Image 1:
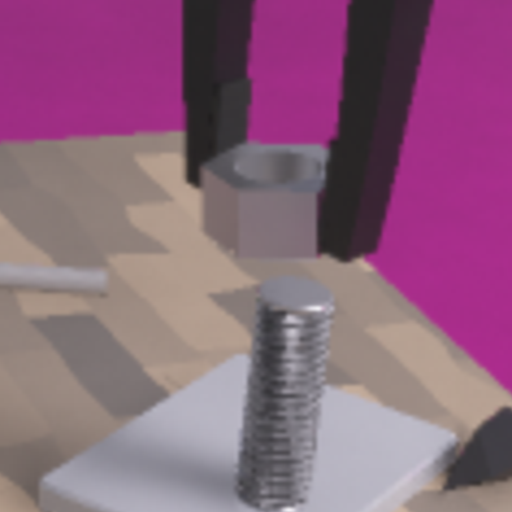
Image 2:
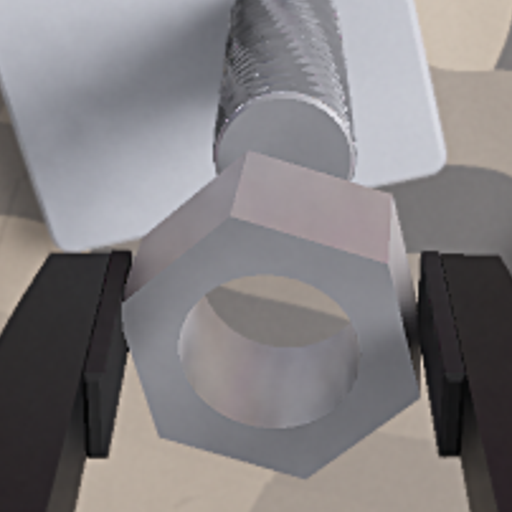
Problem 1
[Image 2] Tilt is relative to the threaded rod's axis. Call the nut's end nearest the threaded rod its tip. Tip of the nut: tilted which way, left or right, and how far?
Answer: 6° to the right
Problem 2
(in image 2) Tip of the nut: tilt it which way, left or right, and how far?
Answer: 6° to the left
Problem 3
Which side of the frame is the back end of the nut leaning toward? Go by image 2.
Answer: Left
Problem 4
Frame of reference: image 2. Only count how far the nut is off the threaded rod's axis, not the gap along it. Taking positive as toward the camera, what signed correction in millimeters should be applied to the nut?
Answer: +6.9 mm
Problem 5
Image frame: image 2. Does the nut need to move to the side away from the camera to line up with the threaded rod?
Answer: No
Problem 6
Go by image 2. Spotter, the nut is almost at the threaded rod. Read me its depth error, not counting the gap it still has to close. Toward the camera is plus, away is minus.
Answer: -6.9 mm
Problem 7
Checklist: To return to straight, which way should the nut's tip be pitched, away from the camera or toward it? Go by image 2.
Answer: The tip should be pitched 3° away from the camera.
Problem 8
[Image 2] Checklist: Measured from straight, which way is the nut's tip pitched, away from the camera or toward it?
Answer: The tip is pitched 3° toward the camera.
